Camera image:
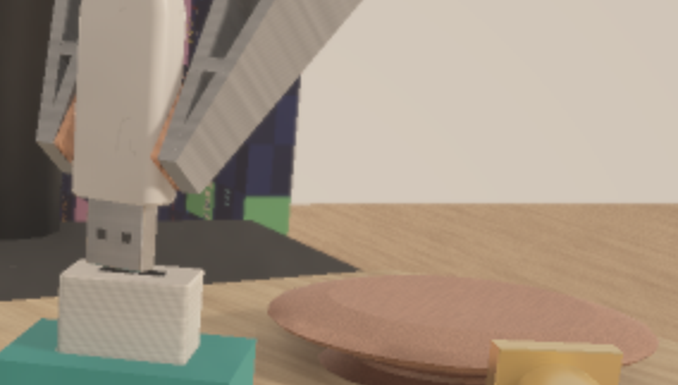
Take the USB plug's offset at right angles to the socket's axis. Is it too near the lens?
Yes

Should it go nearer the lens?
No

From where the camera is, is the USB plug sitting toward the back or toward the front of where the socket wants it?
front

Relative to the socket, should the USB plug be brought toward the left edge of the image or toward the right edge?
It should be brought toward the right edge.

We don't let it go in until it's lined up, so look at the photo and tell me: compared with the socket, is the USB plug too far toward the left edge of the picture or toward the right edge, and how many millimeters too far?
Toward the left edge, 3 mm
